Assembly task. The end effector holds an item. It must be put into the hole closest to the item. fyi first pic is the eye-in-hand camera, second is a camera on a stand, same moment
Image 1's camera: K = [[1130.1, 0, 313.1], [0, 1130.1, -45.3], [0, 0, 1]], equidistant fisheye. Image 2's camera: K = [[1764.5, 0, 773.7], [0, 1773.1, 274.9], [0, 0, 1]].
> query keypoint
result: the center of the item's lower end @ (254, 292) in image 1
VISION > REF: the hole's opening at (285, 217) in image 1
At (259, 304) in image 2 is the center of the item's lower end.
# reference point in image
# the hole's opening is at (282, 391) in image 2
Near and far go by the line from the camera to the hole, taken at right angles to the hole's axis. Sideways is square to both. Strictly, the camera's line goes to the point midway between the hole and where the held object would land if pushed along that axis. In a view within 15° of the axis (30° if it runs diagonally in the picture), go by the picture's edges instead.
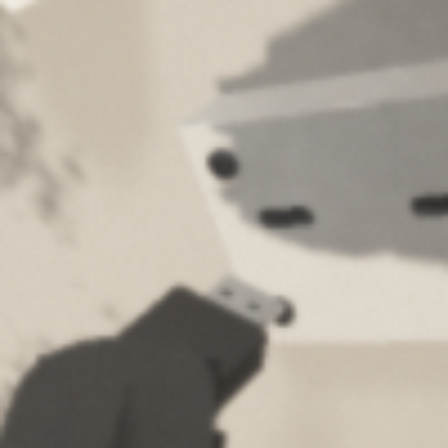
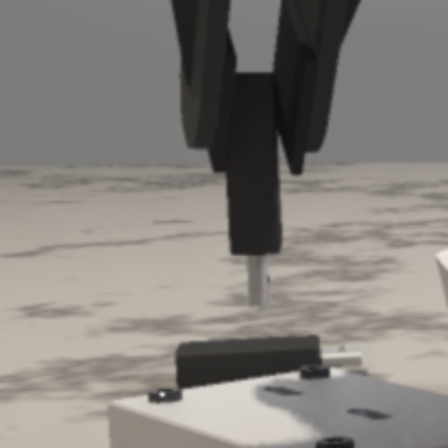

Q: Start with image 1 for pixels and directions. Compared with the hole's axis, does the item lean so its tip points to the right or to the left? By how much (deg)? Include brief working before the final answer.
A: Tip at (254, 292)
10 mm back along its center line: (206, 338)
If it were straight, that would be at (208, 340)
The difference has a component of 3.2 px to the left
At about 9.04 px/mm, that's 3.2 / 9.04 = 0.4 mm
Its tail end leans asin(0.4 / 10) = 2° that way, so its tip points to the right
So: right, 2°

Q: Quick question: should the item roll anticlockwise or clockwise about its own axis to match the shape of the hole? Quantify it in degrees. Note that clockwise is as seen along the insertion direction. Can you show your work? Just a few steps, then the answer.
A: Across its tip, its midline runs from (225, 278) to (284, 307)
Matched to the hole, that would run from (227, 292) to (282, 292)
So it's rolled about 30° clockwise
So: anticlockwise, 30°

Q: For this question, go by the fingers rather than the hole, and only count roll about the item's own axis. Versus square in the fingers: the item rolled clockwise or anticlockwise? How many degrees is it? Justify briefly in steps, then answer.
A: Across its tip, its midline runs from (225, 278) to (284, 307)
Square in the fingers, that would run from (225, 283) to (284, 302)
So it's rolled about 12° clockwise
So: clockwise, 12°

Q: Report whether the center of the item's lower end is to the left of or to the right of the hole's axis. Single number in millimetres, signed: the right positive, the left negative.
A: 3.6
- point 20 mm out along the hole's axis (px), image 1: (198, 304)
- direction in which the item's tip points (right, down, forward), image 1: [0.50, -0.30, 0.82]
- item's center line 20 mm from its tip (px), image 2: (252, 152)
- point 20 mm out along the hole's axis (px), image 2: (274, 243)
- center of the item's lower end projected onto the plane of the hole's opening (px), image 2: (264, 396)
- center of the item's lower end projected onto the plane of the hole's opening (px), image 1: (303, 240)
